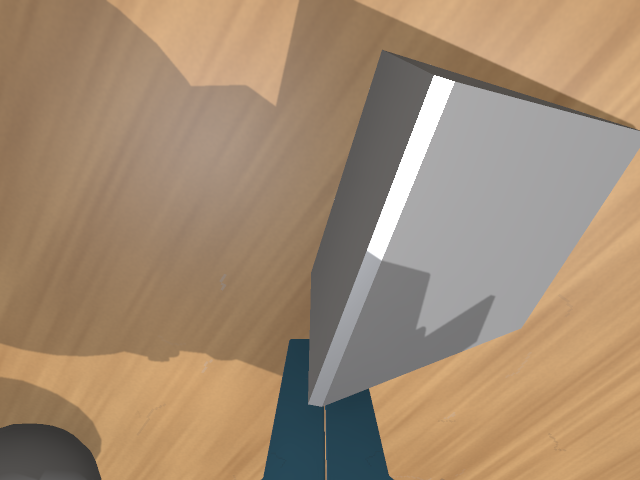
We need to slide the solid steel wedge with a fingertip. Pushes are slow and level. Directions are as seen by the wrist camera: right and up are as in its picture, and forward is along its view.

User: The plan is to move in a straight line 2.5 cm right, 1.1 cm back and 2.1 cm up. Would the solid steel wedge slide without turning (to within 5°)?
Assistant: No.

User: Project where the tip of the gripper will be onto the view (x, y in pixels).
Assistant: [461, 288]

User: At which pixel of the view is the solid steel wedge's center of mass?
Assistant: [444, 225]
